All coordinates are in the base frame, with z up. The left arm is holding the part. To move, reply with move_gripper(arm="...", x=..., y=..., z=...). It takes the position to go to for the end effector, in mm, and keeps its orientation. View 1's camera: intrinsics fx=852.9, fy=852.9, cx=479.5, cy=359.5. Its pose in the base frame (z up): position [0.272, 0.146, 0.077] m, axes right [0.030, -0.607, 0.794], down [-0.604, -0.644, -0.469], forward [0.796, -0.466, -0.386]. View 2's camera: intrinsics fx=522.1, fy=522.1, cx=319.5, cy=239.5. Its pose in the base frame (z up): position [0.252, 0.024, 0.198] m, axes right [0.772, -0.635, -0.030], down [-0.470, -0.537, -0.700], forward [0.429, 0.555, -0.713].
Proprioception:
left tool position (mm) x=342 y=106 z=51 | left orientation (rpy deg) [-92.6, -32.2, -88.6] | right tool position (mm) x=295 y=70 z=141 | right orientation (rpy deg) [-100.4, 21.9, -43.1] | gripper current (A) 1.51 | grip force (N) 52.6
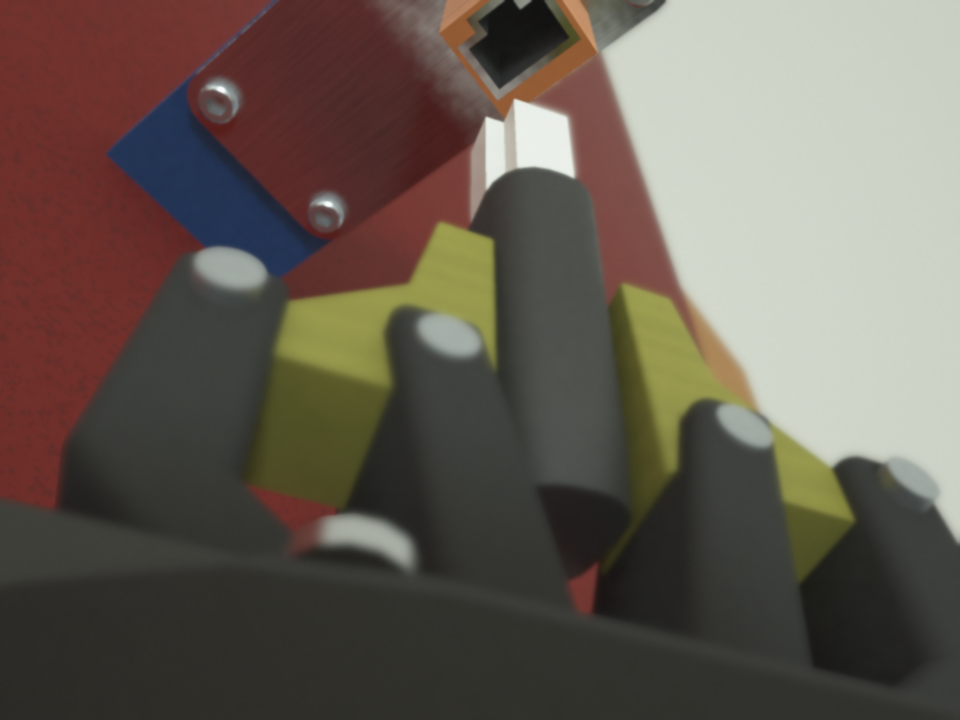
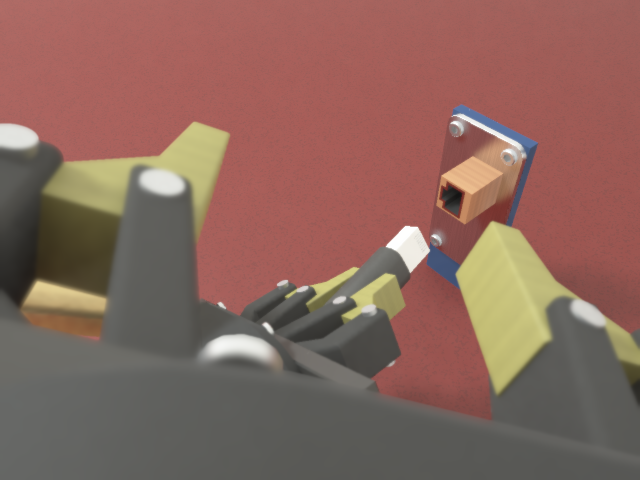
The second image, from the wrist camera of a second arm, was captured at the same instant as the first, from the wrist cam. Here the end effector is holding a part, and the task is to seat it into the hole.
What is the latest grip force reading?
52.6 N
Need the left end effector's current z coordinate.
51 mm
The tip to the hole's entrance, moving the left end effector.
move_gripper(arm="left", x=367, y=110, z=54)
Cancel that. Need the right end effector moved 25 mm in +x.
move_gripper(arm="right", x=320, y=70, z=141)
